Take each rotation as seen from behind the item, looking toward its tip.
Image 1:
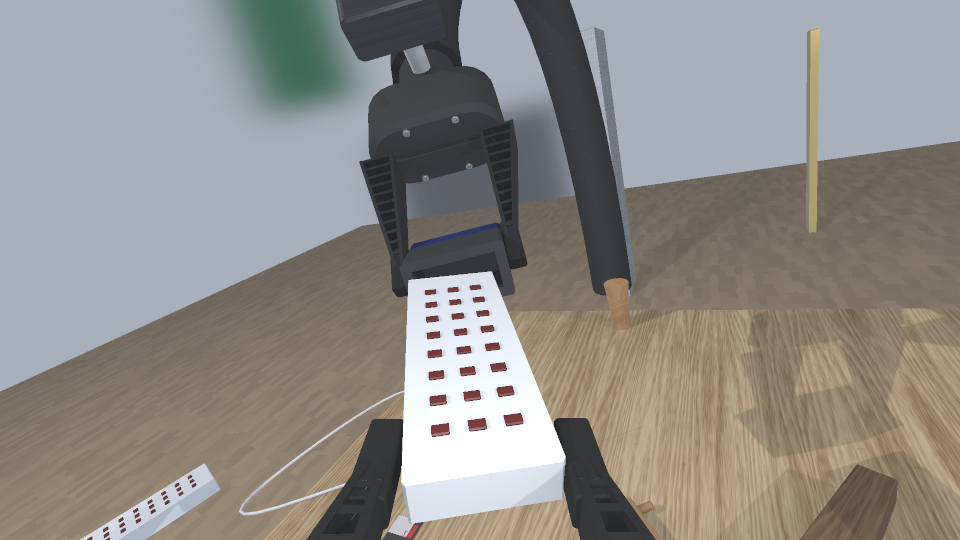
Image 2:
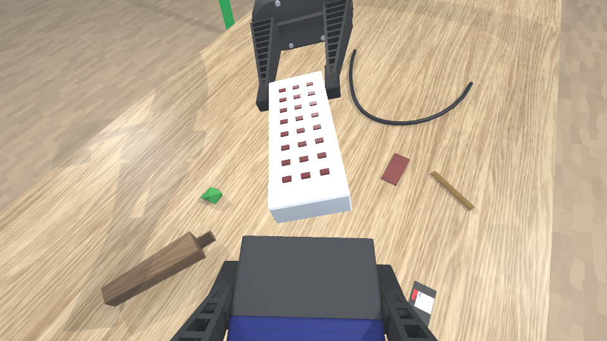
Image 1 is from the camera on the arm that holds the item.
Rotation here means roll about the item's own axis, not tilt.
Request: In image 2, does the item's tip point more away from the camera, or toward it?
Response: toward
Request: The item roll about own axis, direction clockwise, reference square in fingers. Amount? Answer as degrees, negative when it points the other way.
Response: -2.8
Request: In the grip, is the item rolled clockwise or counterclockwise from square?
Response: counterclockwise
